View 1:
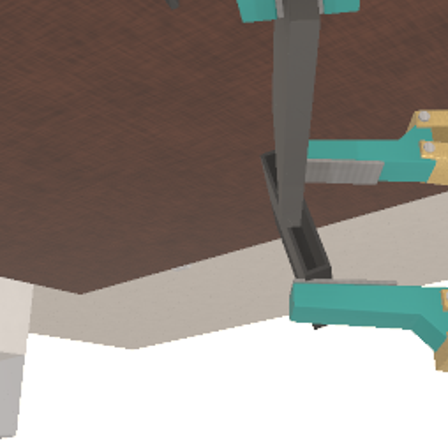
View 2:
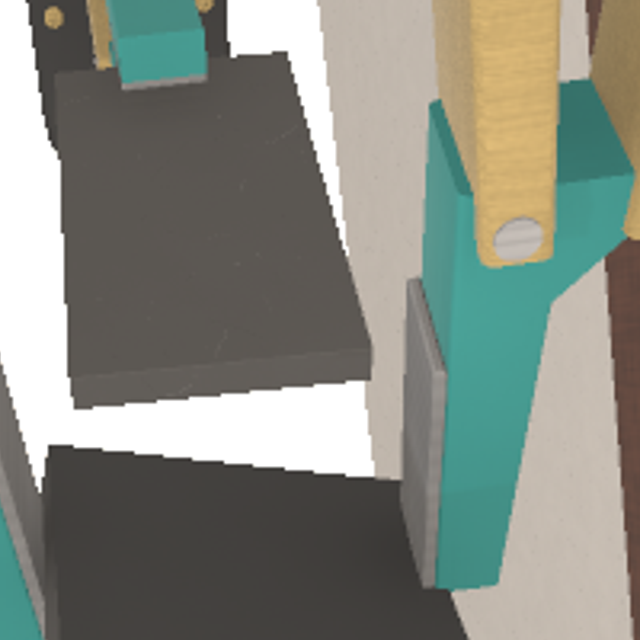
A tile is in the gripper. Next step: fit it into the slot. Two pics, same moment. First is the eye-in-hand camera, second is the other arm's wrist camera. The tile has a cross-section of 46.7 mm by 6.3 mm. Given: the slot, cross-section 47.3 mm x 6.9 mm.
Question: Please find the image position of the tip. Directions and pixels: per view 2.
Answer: (221, 380)
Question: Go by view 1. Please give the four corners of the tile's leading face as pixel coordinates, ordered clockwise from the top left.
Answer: (272, 104), (290, 103), (300, 226), (280, 227)
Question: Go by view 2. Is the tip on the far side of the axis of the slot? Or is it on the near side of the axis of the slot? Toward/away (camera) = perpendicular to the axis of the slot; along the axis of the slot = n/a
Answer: Far side
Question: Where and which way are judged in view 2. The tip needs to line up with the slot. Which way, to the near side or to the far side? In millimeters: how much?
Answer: Near side, 1 mm
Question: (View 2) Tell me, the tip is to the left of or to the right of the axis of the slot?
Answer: Right
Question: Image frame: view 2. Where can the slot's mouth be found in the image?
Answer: (224, 491)
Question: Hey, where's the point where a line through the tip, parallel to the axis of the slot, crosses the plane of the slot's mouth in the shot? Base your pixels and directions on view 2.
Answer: (248, 491)
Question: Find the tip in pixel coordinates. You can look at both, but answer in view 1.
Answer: (285, 162)
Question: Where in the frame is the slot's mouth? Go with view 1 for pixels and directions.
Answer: (293, 207)
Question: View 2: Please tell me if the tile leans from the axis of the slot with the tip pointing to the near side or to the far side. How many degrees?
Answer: Far side, 6 degrees
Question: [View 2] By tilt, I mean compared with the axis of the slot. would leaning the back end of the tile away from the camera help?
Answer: yes
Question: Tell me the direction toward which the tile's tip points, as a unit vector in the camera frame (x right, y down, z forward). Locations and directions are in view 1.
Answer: [-0.02, 0.61, 0.80]
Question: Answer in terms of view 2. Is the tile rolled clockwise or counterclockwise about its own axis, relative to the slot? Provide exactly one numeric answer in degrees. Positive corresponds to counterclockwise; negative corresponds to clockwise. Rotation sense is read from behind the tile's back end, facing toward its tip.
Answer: -15
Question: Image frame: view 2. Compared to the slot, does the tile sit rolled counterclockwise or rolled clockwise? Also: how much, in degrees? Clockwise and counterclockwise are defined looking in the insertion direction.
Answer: Clockwise, 15 degrees
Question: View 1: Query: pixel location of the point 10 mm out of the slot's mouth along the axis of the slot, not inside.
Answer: (291, 196)
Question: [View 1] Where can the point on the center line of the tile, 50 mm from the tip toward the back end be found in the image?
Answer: (290, 72)
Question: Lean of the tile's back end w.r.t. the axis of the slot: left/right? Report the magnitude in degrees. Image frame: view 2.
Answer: Right, 3 degrees
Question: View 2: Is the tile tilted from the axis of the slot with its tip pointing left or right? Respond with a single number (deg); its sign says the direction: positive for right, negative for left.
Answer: -3
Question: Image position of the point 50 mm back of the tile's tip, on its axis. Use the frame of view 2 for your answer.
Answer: (193, 206)
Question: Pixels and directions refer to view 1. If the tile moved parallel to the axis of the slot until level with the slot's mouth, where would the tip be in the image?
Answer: (291, 199)
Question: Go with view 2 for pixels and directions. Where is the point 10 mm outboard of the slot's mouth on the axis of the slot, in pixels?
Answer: (215, 451)
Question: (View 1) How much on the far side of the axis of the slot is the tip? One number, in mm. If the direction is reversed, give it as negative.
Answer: 3
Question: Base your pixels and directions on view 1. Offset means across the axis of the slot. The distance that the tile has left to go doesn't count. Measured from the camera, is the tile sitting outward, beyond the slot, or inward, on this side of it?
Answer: Outward
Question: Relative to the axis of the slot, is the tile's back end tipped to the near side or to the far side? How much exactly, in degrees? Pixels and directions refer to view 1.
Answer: Far side, 1 degree
